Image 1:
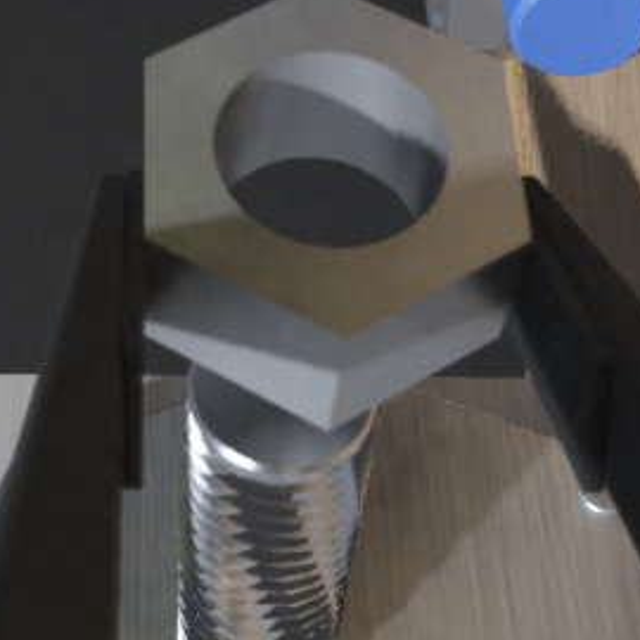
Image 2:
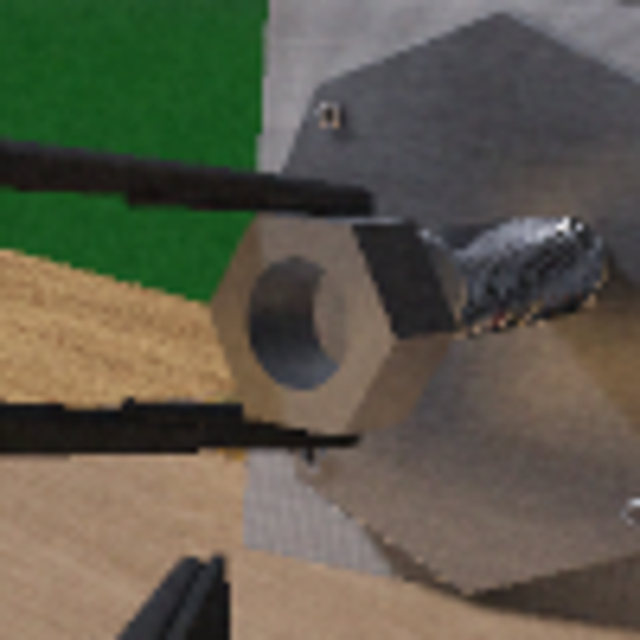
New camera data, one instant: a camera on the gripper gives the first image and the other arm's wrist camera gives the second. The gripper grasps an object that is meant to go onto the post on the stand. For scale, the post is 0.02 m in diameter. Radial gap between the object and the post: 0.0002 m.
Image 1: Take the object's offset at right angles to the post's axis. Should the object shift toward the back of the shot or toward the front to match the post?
Toward the front
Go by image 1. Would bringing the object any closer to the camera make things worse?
No
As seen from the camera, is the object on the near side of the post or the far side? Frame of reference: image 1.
far
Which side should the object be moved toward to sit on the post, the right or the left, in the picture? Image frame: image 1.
left
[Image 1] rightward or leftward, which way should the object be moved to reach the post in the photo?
leftward
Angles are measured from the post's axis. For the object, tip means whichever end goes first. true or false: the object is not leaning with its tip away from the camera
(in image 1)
false
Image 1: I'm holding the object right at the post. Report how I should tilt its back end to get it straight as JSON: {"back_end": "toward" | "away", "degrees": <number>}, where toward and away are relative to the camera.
{"back_end": "away", "degrees": 6}
